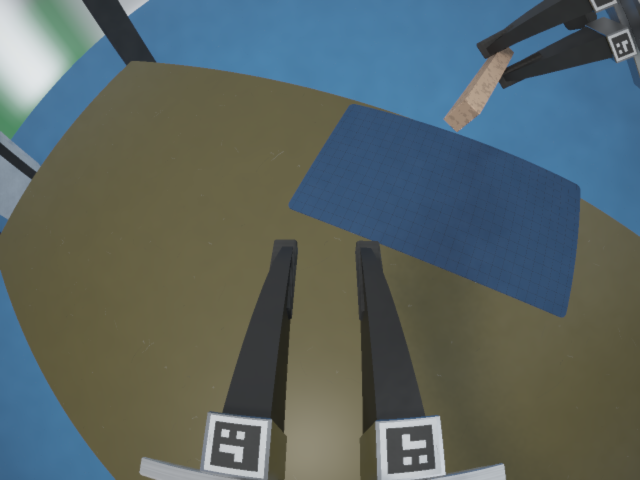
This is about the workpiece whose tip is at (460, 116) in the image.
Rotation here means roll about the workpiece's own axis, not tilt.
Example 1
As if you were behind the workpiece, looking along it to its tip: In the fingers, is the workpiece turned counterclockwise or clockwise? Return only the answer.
Clockwise

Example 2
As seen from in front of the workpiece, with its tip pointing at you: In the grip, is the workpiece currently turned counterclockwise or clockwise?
Counterclockwise

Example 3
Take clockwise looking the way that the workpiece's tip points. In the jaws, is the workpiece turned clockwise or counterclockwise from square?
Clockwise
